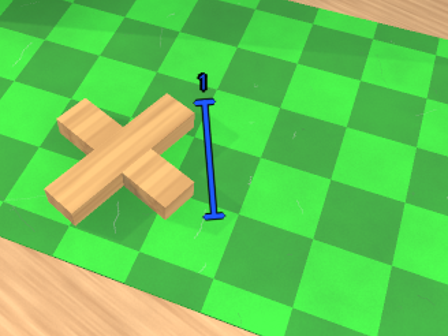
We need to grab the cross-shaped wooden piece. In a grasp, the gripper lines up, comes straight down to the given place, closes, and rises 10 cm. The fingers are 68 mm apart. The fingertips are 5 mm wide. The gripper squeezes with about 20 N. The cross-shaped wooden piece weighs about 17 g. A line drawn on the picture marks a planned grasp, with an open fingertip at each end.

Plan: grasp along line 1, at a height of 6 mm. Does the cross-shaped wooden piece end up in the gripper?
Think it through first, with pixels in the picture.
Open fingertips: (204, 102) and (214, 216)
Way in: clear.
Between the pads: nothing. They close 3 mm to the side of it.
Answer: No
